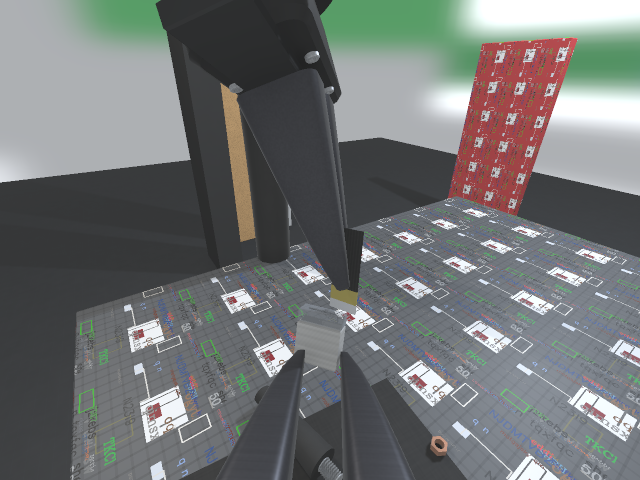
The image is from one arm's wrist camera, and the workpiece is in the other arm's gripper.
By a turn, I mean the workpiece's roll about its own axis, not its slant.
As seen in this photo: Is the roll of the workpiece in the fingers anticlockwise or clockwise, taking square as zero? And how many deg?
23.8° clockwise
